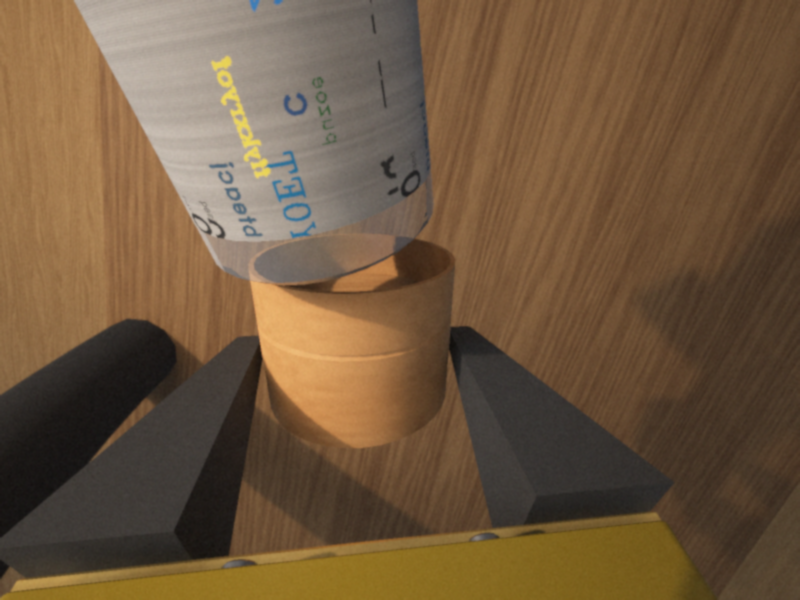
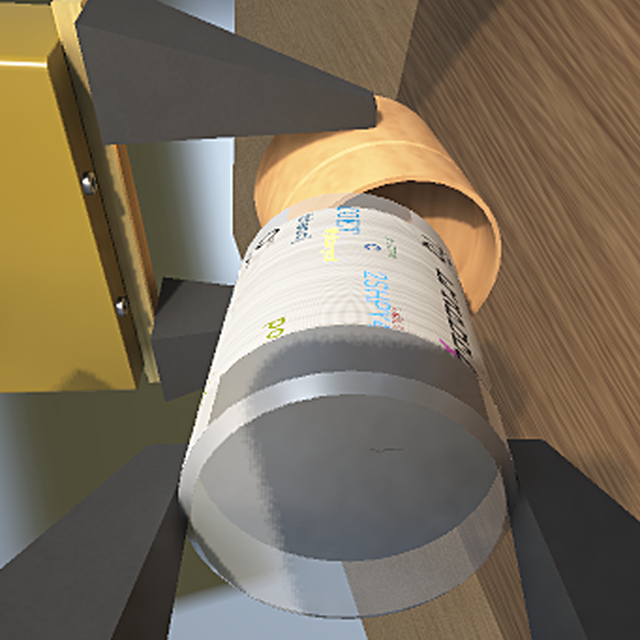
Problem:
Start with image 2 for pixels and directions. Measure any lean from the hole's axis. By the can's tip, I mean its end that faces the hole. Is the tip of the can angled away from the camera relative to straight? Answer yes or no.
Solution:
yes
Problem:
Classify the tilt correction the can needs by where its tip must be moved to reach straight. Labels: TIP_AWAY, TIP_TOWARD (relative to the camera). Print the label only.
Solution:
TIP_TOWARD
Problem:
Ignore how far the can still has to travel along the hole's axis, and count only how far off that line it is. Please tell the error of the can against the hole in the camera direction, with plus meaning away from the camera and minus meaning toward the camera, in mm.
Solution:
-11 mm
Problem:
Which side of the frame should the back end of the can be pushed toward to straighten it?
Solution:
Right
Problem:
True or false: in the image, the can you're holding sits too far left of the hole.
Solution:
True
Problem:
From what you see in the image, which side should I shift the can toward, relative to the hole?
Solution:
The right
